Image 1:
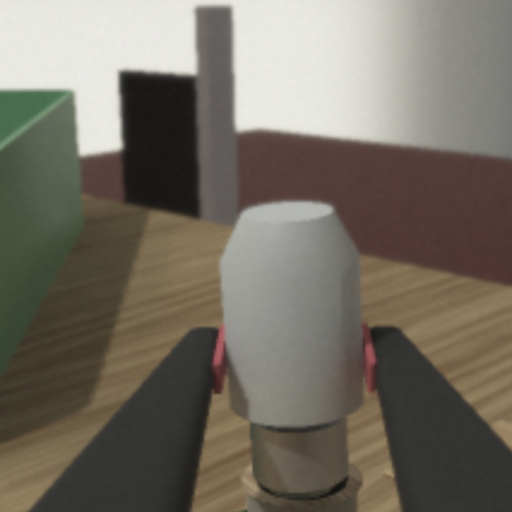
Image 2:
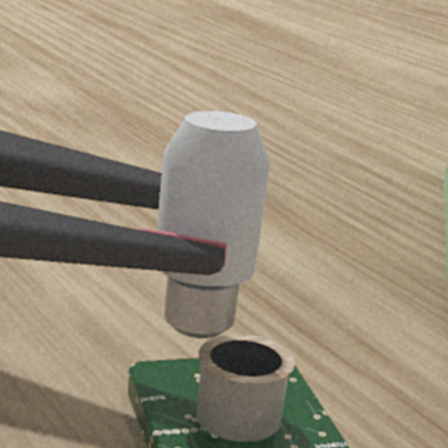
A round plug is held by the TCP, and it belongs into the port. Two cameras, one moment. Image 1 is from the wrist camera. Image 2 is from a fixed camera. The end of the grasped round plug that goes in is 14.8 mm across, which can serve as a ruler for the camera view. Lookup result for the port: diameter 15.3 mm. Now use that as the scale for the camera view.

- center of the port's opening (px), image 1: x=302, y=478
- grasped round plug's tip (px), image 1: x=301, y=483
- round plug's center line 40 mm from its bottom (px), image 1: x=288, y=232
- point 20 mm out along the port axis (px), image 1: x=301, y=365
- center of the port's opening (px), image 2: x=246, y=357
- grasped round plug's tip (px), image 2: x=198, y=327
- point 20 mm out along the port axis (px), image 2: x=257, y=271
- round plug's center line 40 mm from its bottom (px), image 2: x=219, y=137
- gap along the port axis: 4.8 mm
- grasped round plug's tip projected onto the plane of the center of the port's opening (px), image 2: x=196, y=347
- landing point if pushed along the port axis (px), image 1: x=301, y=510

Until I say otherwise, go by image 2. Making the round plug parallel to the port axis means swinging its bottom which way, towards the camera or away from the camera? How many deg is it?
away, 2°

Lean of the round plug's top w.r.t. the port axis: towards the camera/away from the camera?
away

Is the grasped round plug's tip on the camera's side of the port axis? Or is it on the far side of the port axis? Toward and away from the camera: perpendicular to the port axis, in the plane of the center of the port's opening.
far side

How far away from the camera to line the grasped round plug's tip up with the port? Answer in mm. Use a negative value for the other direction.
-2.3

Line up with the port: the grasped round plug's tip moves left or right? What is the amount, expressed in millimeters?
right, 10.7 mm

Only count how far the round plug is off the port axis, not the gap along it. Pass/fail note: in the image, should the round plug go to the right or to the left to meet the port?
To the right
